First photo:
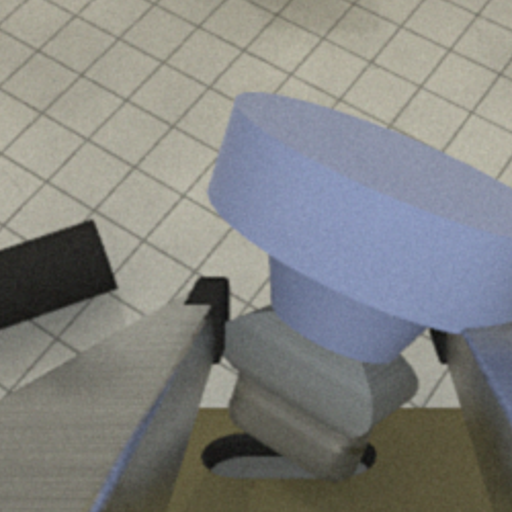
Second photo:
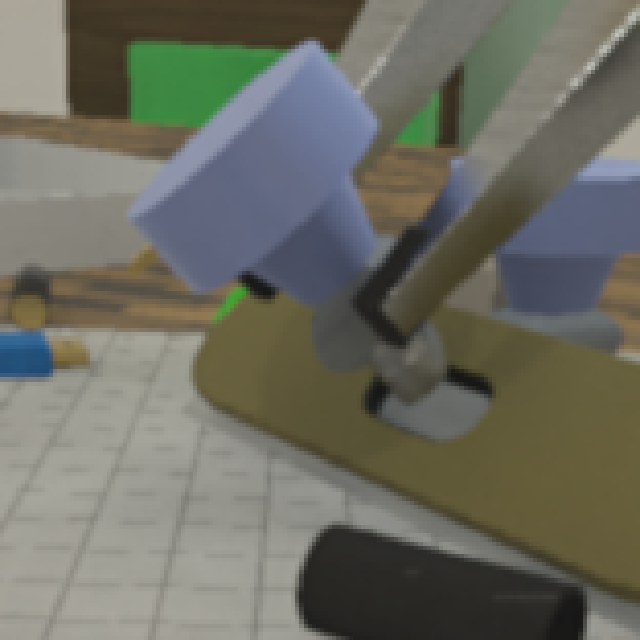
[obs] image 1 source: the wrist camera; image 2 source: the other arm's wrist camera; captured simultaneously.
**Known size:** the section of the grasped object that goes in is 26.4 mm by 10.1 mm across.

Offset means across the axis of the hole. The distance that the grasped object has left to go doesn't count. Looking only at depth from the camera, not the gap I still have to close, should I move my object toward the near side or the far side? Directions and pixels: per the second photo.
Toward the near side.
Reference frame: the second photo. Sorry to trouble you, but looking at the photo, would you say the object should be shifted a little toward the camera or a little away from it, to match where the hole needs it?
toward
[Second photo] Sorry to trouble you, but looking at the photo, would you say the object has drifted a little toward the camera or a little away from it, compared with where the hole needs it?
away
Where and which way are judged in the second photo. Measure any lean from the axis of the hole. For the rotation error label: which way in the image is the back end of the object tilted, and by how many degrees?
Left, 5.8°
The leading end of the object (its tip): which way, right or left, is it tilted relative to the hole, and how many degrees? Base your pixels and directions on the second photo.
Right, 5.8°
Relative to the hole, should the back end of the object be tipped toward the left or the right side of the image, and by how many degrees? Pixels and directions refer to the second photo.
Toward the right side, 5.8 degrees
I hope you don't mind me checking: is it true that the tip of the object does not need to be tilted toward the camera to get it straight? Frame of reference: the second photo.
Yes
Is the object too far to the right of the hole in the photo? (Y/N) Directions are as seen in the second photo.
Y
